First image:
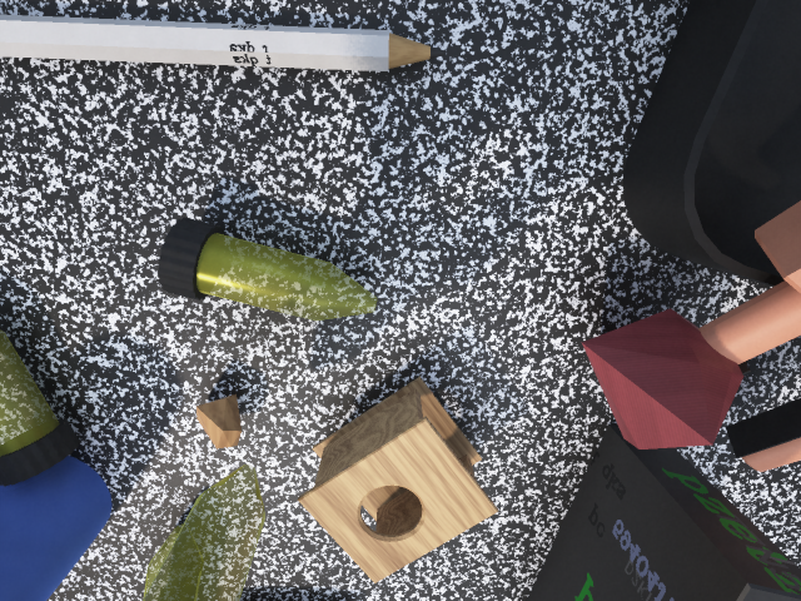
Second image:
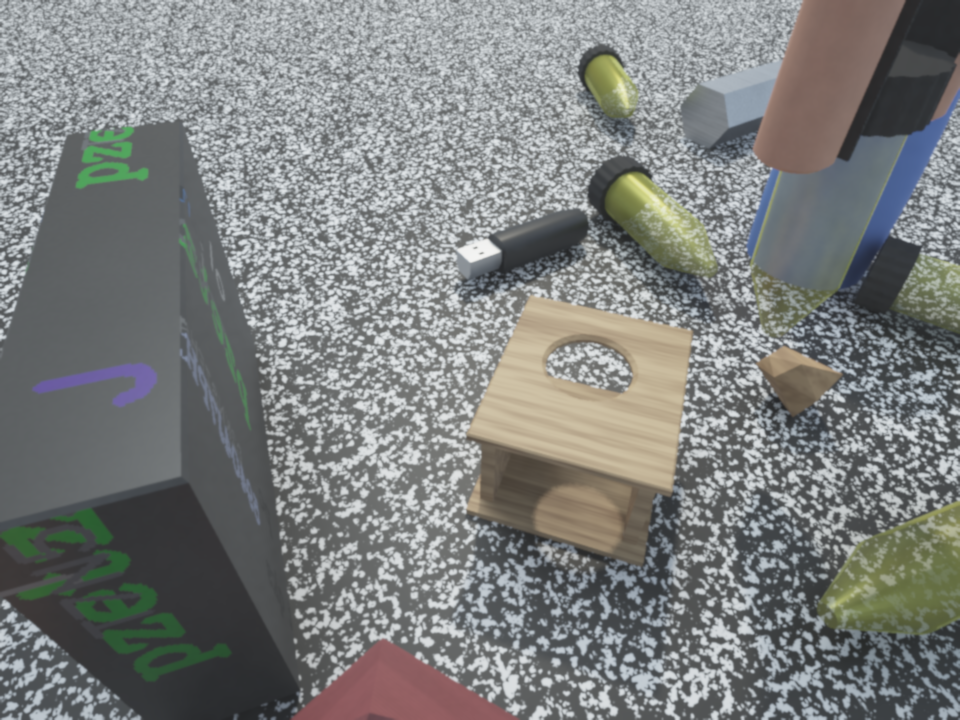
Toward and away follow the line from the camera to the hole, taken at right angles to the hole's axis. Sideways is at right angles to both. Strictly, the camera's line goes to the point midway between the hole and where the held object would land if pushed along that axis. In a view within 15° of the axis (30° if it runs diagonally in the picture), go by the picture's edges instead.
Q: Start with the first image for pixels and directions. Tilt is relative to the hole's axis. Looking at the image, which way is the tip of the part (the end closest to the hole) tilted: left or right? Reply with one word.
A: left
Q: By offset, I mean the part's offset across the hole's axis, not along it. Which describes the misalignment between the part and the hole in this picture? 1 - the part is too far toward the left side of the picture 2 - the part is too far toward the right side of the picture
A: 1
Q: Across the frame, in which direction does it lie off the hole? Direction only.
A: left
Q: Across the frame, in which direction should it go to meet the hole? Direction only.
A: right
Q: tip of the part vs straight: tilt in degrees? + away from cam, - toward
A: -2°
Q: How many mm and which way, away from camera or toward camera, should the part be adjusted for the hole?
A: 6.5 mm away from the camera.
